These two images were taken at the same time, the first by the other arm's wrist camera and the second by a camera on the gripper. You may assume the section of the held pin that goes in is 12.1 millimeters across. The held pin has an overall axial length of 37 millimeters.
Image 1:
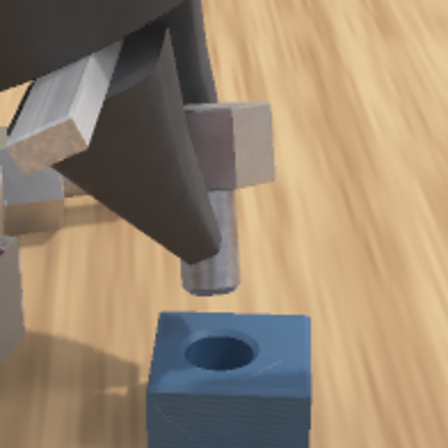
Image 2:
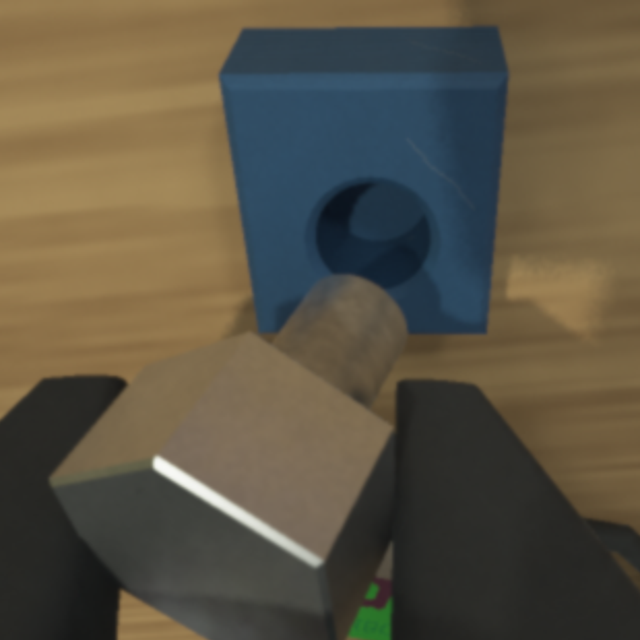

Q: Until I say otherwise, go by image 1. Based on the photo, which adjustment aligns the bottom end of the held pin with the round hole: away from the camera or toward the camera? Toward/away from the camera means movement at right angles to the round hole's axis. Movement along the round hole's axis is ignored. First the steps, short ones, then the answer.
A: Image 1: tip at (212, 291), round hole at (219, 348)
Image 2: tip at (361, 313), round hole at (372, 244)
Let g be the gap along the axis, d the offset away from image 1's camera, and s the offset to the right in image 1
s ≈ -1.6 mm
In image 1 it looks 11.4 mm out along the axis: 0.85 g + 0.52 d = 11.4
In image 2 it looks -0.6 mm across the axis (right is positive): -0.99 d - 0.15 s = -0.6
Solving: g = 12.9 mm, d = 0.8 mm
Answer: toward

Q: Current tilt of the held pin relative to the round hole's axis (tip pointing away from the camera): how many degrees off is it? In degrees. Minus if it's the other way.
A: -20

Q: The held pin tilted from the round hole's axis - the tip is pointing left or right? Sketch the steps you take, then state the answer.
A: Tip at (212, 291)
30 mm back along its center line: (201, 142)
If it were straight, that would be at (213, 154)
The difference has a component of 12.1 px left
At about 5.14 px/mm, that's 12.1 / 5.14 = 2.4 mm
Its back end leans asin(2.4 / 30) = 5° that way, so its tip points right
Answer: right

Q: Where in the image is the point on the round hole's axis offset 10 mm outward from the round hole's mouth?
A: (219, 306)

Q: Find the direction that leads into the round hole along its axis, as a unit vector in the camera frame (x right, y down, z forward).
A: [-0.02, 0.88, 0.47]

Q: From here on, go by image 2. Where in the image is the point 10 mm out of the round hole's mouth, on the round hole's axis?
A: (368, 287)

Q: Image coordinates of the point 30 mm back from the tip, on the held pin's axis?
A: (235, 512)

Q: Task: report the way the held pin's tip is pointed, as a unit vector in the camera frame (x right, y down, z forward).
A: [0.35, -0.73, 0.59]

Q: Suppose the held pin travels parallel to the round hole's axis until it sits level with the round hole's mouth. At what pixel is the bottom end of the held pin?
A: (366, 256)

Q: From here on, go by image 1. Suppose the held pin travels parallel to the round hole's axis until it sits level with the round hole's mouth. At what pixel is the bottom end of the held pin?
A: (211, 346)

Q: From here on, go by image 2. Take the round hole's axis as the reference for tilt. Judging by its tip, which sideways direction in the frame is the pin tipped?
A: Right

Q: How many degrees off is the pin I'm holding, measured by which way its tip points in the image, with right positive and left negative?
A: 19°

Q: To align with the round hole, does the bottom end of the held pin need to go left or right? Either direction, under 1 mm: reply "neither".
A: neither
